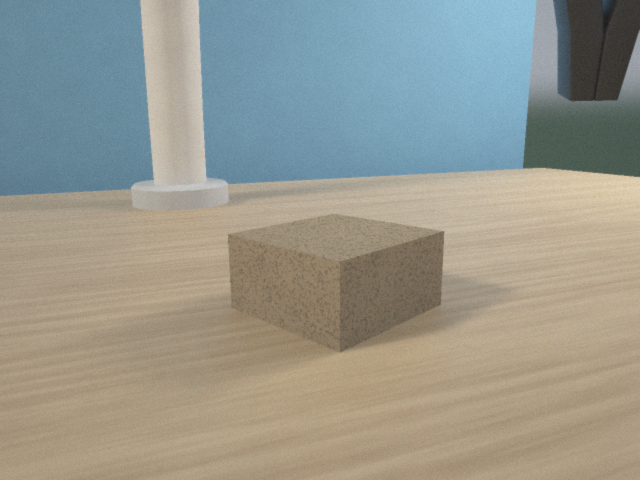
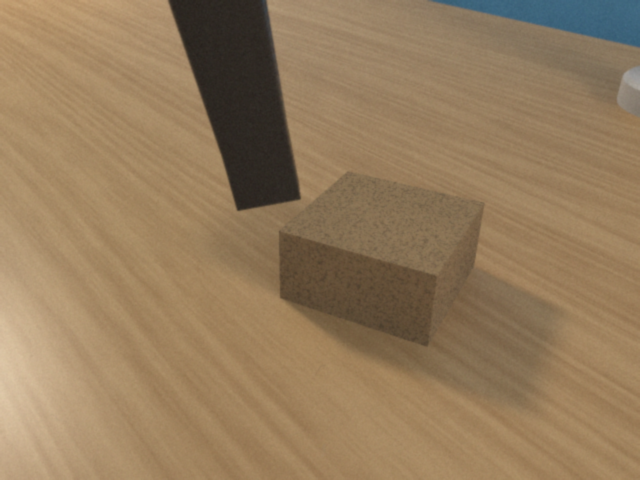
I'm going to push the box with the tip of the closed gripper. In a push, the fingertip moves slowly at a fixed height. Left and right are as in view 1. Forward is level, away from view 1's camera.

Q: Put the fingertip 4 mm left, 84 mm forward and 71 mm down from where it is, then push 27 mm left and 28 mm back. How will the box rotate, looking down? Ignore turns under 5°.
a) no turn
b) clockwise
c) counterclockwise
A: b
